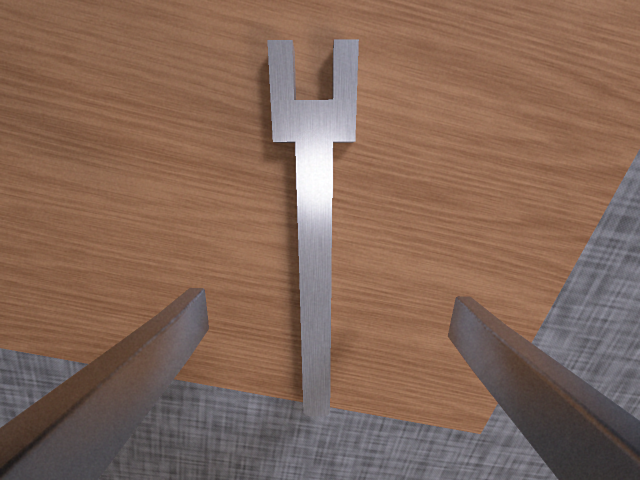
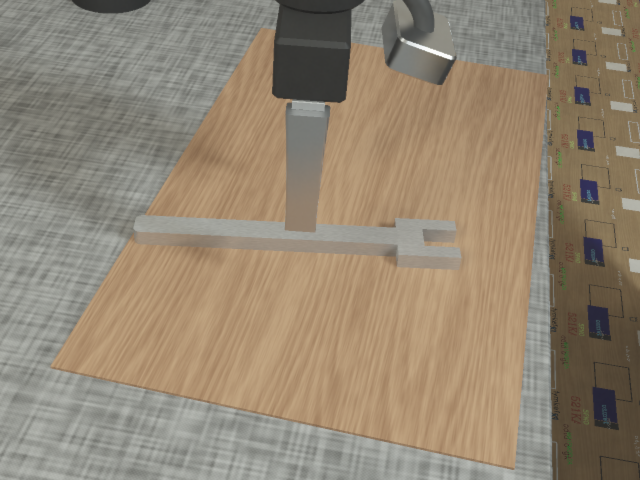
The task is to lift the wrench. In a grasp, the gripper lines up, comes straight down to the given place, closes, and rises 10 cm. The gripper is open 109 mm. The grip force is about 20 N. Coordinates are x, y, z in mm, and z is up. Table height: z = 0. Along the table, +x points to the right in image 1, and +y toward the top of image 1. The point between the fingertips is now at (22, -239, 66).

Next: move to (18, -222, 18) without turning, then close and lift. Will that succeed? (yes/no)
no

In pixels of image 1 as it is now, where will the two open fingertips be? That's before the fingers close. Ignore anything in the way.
(230, 240) and (411, 246)

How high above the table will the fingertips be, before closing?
18 mm

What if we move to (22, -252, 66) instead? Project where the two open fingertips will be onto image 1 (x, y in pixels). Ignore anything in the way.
(210, 334) and (447, 341)

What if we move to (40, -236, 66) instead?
(247, 302) and (494, 310)
